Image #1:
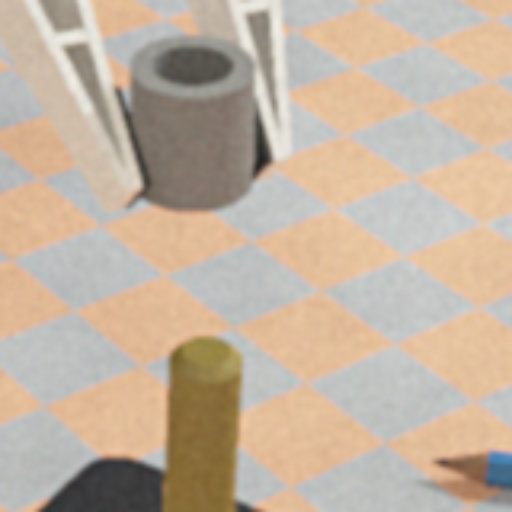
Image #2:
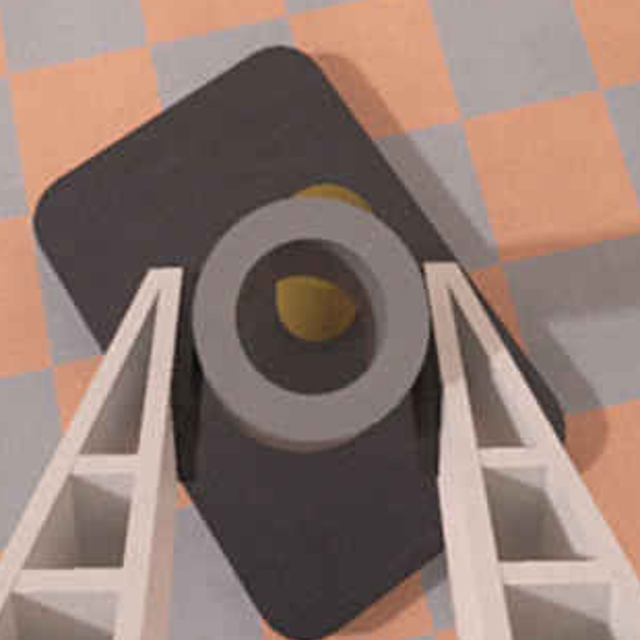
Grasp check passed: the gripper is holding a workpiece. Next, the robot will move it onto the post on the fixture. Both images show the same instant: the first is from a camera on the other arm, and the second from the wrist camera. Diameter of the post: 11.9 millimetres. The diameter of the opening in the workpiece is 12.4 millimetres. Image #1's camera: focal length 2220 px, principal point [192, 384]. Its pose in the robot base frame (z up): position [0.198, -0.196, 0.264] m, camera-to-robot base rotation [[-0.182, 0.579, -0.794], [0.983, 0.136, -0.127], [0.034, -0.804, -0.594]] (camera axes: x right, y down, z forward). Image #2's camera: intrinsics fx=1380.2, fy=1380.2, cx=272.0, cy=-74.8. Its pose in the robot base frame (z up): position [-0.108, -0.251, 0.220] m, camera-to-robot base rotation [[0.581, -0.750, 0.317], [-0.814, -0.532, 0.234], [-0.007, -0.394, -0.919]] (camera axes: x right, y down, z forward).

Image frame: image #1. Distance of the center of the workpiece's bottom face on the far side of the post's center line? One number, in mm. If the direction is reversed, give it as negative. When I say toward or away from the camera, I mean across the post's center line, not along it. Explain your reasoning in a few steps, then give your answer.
Lower end at [191, 181], post at [206, 349]
Gap along the axis ≈ 21.8 mm
Pushed straight on, it lands at [186, 296]
Its miss has a component of 52.0 px further from the camera
Scale that way ≈ 3.6 px/mm
Offset = 52.0 / 3.6 = 14.4 mm
Final answer: 14.4
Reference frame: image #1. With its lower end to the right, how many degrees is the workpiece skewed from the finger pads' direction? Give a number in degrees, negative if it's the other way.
2
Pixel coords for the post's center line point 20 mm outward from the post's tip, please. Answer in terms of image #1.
[211, 242]
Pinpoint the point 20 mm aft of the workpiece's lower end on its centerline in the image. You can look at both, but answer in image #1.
[192, 67]
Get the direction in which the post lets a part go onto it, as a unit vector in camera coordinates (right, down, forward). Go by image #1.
[-0.03, 0.80, 0.59]
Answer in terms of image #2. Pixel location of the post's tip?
[327, 232]
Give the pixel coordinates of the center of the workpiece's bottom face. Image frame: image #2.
[302, 343]
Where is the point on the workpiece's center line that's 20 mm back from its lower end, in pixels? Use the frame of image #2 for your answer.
[311, 315]
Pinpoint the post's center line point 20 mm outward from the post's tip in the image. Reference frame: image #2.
[333, 195]
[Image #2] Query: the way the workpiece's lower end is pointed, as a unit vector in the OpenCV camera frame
[-0.02, 0.39, 0.92]
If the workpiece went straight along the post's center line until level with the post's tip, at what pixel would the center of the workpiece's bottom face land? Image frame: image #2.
[299, 366]
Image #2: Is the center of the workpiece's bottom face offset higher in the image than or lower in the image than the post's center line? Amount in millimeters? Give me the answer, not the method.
Lower, 14.5 mm
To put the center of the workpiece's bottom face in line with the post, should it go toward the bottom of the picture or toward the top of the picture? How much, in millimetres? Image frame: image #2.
Up, 14.5 mm
